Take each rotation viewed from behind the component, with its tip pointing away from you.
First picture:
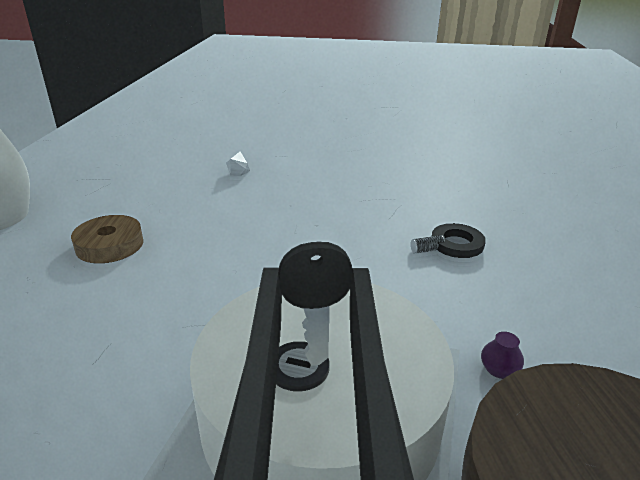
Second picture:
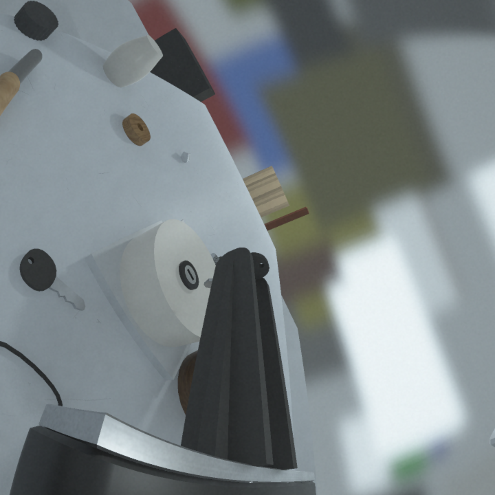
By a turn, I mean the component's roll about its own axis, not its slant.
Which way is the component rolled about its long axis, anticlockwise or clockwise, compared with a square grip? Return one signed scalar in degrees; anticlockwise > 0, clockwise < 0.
+8
